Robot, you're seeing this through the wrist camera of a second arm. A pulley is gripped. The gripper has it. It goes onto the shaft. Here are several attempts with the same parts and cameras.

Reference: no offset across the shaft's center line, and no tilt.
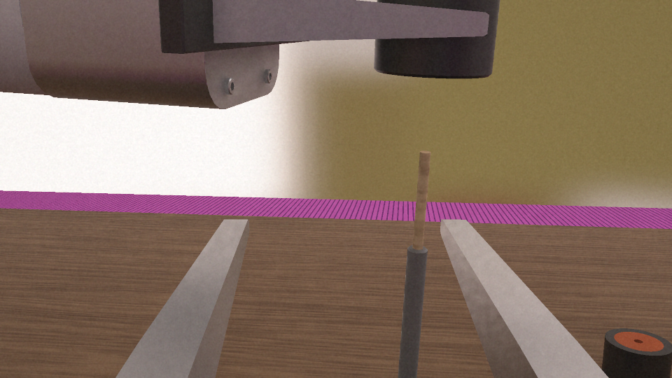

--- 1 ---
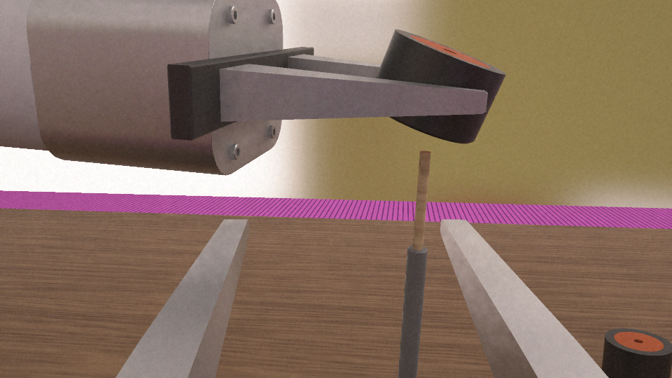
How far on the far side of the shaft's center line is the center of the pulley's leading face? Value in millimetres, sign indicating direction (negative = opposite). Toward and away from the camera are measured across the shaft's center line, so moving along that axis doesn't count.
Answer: -1

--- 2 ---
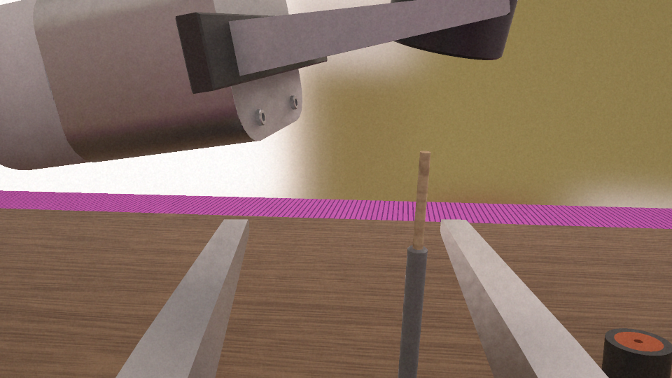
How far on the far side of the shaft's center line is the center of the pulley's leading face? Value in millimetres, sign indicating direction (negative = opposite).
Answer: 0

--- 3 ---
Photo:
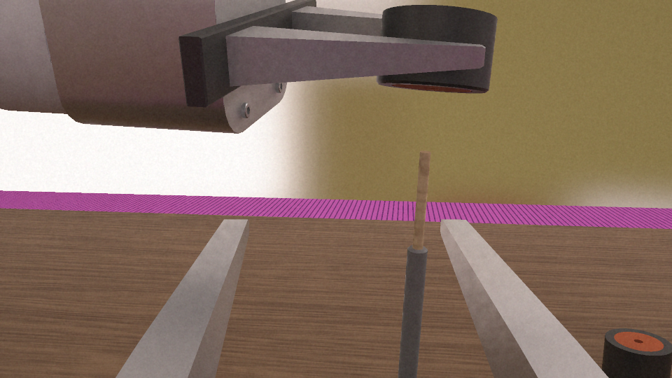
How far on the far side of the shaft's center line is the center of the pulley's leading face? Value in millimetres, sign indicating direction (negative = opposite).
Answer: 6

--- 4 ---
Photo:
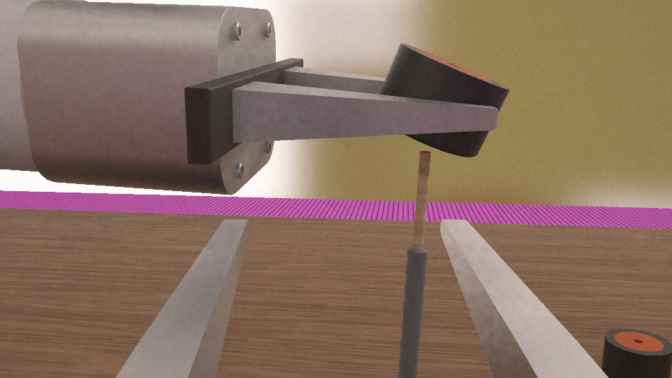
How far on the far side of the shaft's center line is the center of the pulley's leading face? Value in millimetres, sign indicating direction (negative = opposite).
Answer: -1

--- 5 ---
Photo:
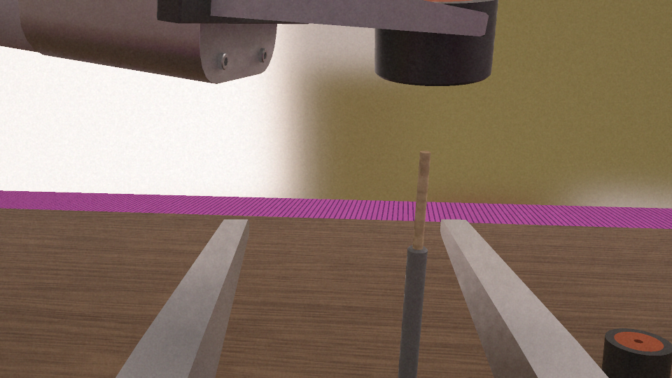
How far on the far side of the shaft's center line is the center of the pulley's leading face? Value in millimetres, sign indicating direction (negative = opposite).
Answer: 2

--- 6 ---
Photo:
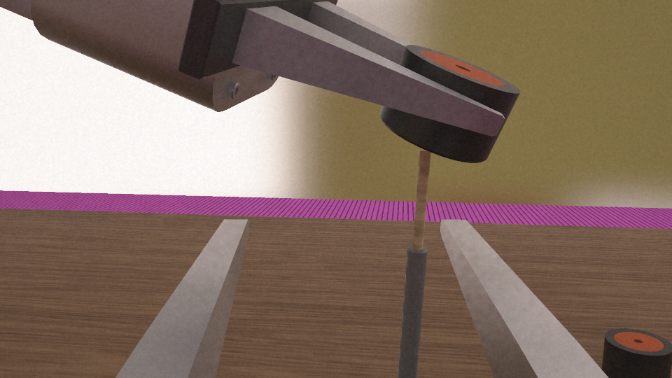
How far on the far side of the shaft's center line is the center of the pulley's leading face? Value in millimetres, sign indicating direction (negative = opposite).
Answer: -4

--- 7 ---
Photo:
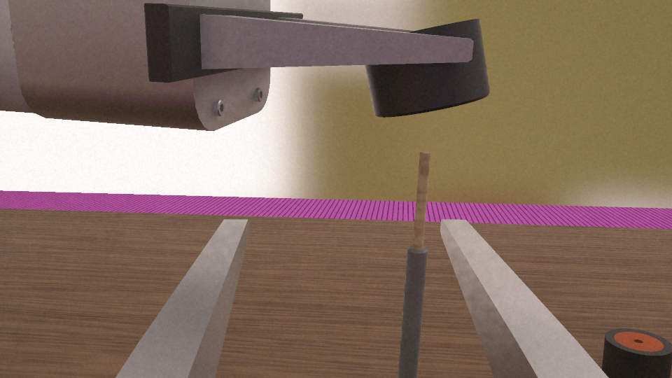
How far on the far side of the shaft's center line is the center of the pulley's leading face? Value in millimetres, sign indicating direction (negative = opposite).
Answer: -1
